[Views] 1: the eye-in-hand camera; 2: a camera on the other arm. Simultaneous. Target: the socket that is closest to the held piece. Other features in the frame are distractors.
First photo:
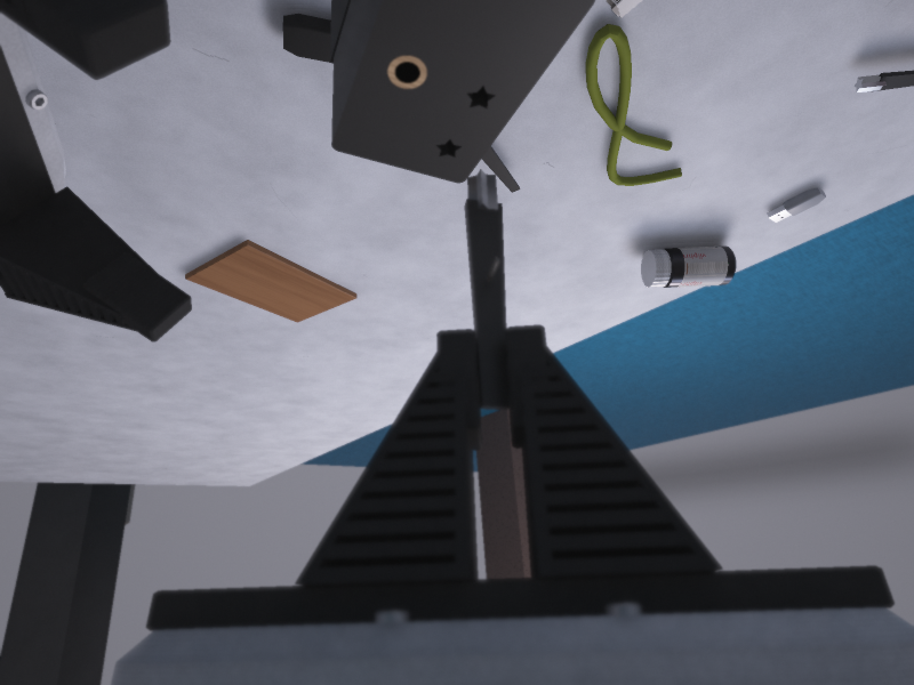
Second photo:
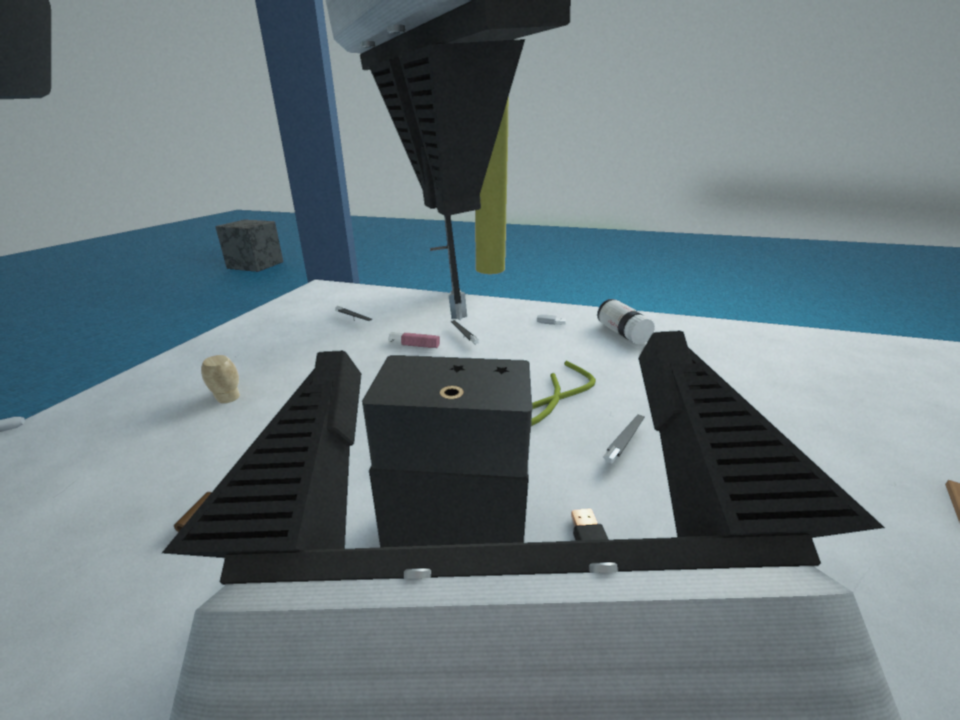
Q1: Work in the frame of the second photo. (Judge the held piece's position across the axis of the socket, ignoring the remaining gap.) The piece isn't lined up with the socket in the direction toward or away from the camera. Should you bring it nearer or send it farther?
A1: Farther
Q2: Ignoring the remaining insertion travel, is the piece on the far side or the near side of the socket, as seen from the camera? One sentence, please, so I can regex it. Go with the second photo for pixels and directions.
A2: It is on the near side.
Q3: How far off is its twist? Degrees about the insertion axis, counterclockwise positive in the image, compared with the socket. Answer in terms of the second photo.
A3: +13.9
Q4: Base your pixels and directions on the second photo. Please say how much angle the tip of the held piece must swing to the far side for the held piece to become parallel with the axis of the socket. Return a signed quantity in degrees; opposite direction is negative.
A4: -4.4
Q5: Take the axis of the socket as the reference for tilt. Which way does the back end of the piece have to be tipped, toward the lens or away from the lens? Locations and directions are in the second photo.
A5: Away from the lens
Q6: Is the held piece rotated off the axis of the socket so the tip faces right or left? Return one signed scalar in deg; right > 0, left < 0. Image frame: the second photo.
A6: 5.0
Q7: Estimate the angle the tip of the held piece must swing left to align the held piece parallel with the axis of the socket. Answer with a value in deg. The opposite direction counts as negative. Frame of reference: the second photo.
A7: 5.0
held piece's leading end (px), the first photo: (481, 179)
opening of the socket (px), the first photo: (480, 98)
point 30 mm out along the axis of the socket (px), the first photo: (490, 186)
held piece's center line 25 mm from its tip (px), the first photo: (486, 256)
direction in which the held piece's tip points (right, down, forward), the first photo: [-0.03, -0.89, 0.46]
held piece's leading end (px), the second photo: (459, 317)
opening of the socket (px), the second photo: (457, 368)
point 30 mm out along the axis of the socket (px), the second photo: (456, 310)
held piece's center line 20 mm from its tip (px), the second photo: (454, 275)
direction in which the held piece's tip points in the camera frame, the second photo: [0.08, 0.84, 0.53]
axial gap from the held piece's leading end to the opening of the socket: 2.71 cm
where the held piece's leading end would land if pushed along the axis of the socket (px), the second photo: (460, 370)
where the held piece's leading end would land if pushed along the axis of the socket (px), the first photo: (473, 100)
